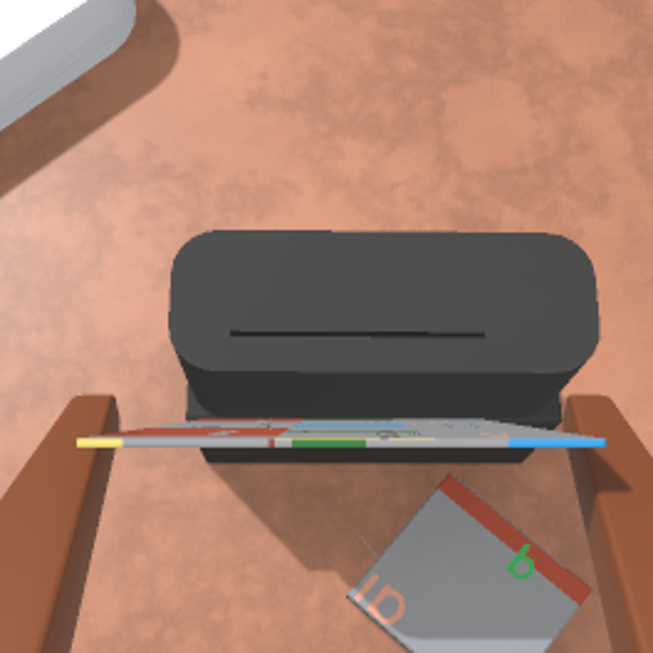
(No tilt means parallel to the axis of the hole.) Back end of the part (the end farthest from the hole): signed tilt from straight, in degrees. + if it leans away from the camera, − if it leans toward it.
-17°

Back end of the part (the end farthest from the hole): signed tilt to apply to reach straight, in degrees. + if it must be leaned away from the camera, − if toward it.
17°

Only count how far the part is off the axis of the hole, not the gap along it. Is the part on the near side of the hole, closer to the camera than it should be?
Yes

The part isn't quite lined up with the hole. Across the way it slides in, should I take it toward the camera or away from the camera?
away

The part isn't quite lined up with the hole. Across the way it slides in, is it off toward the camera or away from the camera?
toward

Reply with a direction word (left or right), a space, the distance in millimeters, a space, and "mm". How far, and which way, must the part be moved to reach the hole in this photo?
right 1.1 mm

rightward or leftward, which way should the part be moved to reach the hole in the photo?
rightward

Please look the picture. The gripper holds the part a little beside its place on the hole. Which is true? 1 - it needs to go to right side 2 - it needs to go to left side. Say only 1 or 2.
1
